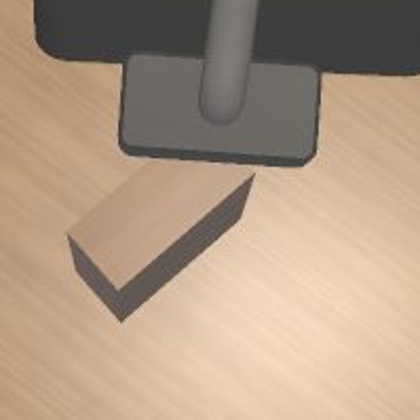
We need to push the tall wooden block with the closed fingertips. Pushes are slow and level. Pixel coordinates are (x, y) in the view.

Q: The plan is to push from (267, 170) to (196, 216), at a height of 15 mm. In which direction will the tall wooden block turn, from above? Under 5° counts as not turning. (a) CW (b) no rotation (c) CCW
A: b

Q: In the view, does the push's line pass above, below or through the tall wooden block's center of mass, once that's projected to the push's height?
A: Through it

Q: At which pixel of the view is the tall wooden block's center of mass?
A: (159, 225)

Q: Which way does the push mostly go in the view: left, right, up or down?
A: left
